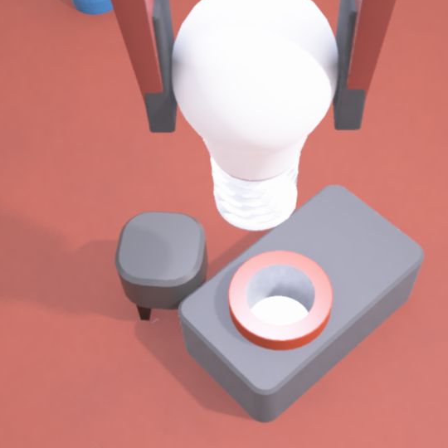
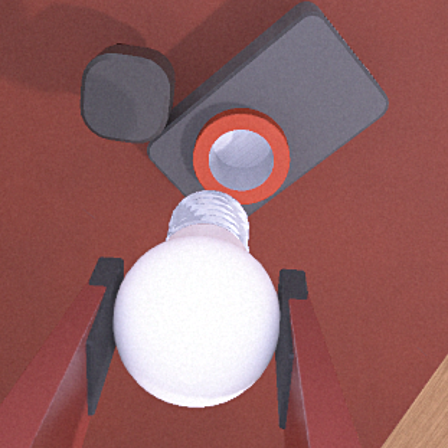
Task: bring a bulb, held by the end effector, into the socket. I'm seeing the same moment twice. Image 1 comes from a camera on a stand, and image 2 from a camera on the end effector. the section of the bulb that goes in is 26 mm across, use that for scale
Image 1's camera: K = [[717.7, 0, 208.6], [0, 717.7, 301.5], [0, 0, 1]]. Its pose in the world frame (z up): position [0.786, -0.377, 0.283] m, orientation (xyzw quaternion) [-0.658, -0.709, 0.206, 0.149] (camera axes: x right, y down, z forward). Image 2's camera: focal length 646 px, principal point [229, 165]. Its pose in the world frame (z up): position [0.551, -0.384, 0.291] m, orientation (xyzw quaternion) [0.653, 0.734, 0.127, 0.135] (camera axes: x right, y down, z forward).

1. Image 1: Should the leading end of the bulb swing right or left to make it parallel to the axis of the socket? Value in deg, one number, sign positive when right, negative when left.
0
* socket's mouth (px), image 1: [280, 293]
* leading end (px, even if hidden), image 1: [255, 199]
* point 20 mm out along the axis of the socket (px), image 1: [281, 266]
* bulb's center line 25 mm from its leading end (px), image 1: [254, 146]
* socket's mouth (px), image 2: [241, 160]
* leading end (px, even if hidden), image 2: [209, 223]
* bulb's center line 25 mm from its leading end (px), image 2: [204, 262]
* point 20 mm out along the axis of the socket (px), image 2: [240, 179]
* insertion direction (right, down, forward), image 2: [0.03, -0.36, 0.93]
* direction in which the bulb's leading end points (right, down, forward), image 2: [0.03, -0.36, 0.93]
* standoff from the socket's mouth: 59.7 mm
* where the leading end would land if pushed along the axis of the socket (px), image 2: [218, 159]
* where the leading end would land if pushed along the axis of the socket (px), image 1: [255, 293]
